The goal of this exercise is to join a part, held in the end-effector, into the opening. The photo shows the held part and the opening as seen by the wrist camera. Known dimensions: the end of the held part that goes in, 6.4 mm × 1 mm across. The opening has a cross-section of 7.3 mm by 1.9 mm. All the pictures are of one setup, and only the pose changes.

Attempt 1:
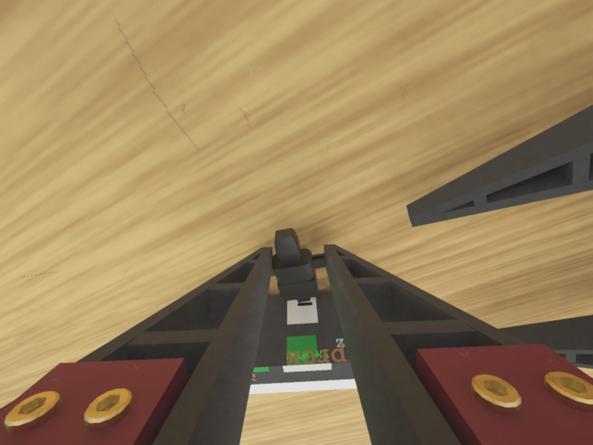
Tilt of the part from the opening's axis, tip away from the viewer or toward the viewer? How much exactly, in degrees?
0.6° away

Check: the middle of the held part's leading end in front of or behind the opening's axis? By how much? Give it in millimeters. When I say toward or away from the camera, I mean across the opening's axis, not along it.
0.0 mm

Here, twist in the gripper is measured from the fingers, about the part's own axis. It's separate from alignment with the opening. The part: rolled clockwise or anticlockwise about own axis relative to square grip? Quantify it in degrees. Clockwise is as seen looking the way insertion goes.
0.1° anticlockwise

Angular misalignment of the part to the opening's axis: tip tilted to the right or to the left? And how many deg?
7.2° right

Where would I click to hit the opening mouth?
(305, 304)

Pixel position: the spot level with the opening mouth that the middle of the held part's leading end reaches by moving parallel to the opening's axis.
(304, 304)

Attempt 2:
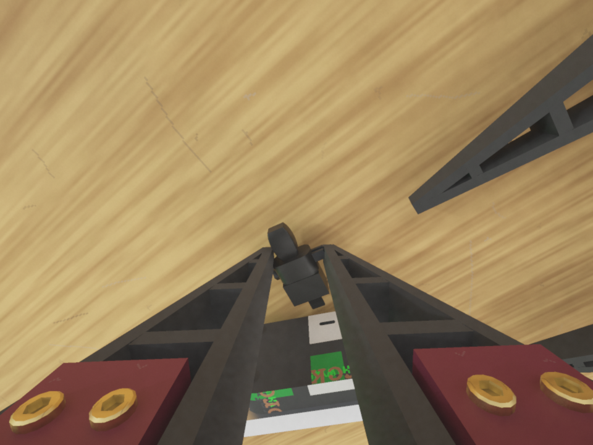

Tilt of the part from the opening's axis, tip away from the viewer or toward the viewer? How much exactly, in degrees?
0.4° away

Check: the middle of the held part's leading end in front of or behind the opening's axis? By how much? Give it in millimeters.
2.0 mm behind

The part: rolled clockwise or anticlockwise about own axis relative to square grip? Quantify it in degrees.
0.7° clockwise

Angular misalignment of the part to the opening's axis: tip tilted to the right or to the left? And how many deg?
12.5° right

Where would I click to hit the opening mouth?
(327, 322)

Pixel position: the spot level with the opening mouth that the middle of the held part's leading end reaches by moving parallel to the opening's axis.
(322, 320)

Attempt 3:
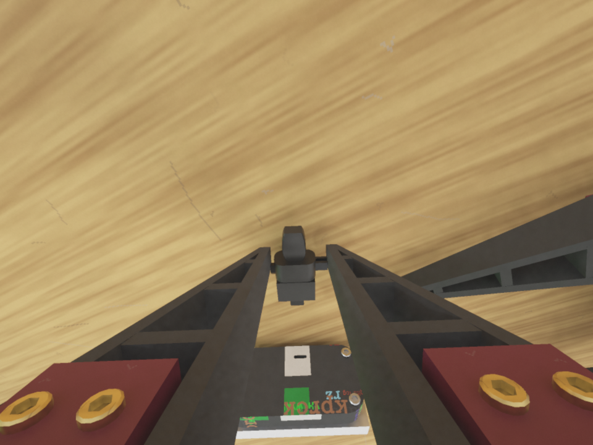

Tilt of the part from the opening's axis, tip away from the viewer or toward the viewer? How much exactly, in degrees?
0.0°

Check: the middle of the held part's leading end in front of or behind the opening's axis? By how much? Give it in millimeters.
0.0 mm

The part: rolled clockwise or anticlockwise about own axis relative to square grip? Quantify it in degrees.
0.0°

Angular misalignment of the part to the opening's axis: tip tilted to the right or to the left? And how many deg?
0.0°

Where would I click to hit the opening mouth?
(300, 356)

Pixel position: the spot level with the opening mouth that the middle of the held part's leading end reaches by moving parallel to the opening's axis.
(300, 356)

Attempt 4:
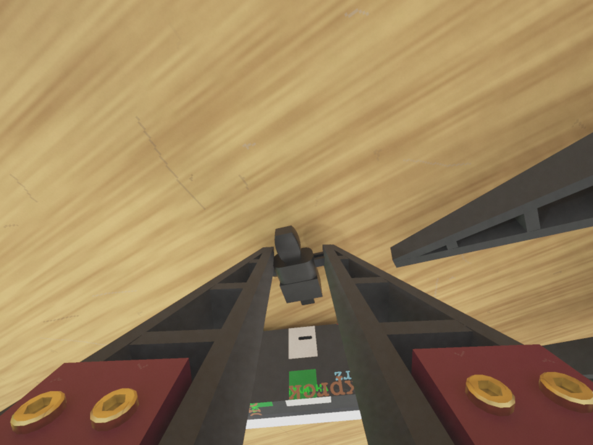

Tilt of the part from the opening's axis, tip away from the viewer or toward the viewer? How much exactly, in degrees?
0.7° toward

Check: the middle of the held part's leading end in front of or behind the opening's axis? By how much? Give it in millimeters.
0.9 mm behind

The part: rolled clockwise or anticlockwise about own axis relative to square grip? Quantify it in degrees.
0.0°

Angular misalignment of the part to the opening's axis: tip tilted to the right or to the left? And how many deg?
7.4° right

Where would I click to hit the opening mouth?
(305, 337)

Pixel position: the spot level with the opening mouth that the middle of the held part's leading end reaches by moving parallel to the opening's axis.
(312, 335)

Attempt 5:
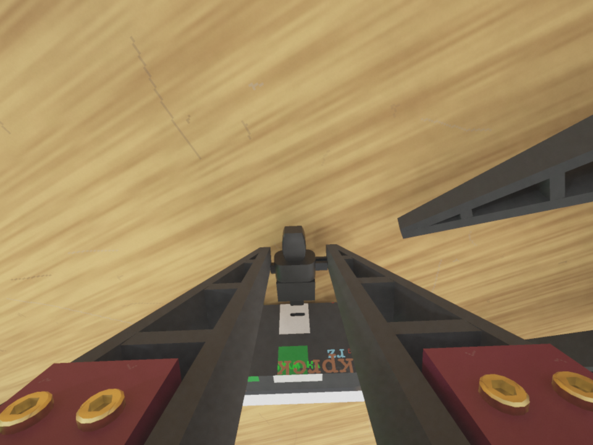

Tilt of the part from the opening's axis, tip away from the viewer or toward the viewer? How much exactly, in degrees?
0.1° toward

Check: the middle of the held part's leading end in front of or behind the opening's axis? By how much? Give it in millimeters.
0.0 mm

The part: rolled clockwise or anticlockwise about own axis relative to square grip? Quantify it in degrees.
0.0°

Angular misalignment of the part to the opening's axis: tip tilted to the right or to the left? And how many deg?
0.2° left

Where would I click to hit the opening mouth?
(297, 314)

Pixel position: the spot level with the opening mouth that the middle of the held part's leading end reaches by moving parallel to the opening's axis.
(297, 314)
